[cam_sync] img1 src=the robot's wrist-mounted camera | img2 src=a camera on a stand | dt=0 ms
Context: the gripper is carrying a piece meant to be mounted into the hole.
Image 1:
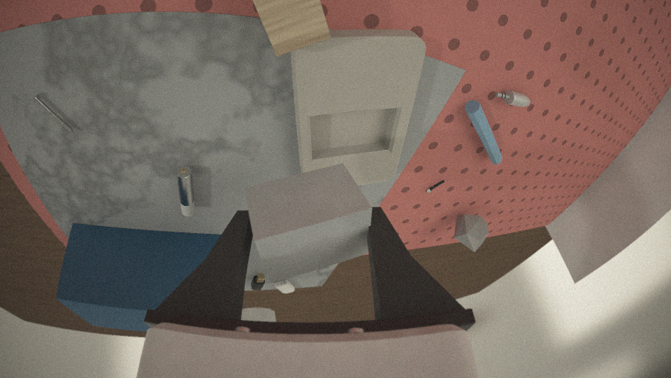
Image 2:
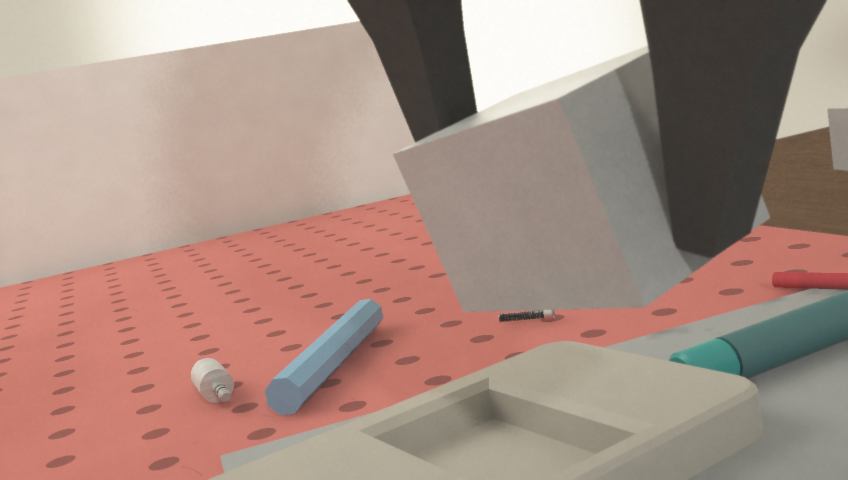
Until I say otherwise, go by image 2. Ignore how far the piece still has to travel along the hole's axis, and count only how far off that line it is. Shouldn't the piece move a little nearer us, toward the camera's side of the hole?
No

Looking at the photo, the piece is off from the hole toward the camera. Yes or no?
Yes

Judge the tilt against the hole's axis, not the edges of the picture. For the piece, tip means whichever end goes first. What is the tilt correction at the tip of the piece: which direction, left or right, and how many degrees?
Left, 14°

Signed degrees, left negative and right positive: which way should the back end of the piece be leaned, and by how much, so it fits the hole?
+14°

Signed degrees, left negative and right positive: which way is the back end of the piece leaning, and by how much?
-14°

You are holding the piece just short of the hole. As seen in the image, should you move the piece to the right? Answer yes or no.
No

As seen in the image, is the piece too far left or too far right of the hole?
Too far right
